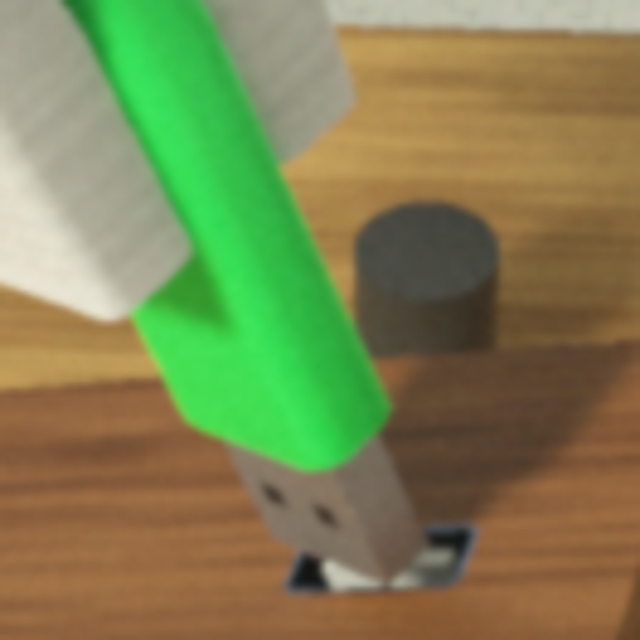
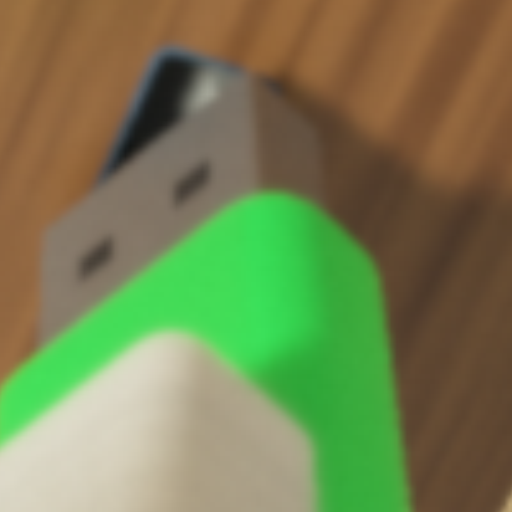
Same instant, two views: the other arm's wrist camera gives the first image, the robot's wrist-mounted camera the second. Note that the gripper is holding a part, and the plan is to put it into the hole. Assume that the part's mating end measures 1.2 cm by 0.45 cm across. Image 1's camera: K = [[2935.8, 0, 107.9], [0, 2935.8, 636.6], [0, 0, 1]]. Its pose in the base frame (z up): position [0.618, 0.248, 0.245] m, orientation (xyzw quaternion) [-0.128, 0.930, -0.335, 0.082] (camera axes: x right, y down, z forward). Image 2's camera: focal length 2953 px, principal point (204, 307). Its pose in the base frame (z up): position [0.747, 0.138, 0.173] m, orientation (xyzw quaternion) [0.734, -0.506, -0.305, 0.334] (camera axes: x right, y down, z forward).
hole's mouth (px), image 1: (380, 560)
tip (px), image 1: (350, 542)
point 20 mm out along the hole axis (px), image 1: (273, 342)
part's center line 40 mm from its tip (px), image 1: (119, 74)
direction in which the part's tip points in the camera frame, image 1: [0.40, 0.68, 0.61]
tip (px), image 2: (178, 182)
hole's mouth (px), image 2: (166, 189)
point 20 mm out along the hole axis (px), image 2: (173, 469)
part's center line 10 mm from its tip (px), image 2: (183, 315)
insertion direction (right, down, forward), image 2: [-0.02, -0.56, 0.83]
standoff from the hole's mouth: 1.8 mm
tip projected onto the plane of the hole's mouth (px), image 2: (178, 160)
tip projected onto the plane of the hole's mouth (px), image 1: (360, 561)

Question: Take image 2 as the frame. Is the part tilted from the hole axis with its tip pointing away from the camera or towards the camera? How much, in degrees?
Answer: 0 deg

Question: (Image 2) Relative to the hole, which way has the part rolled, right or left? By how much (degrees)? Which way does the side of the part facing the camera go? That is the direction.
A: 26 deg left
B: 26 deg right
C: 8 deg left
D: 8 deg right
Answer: B

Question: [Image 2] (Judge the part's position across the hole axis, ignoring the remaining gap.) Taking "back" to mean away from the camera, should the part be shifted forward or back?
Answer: back

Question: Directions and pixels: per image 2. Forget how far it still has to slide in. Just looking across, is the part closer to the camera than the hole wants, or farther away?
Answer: closer

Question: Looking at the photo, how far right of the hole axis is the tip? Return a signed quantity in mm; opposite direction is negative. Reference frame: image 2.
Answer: 0.6
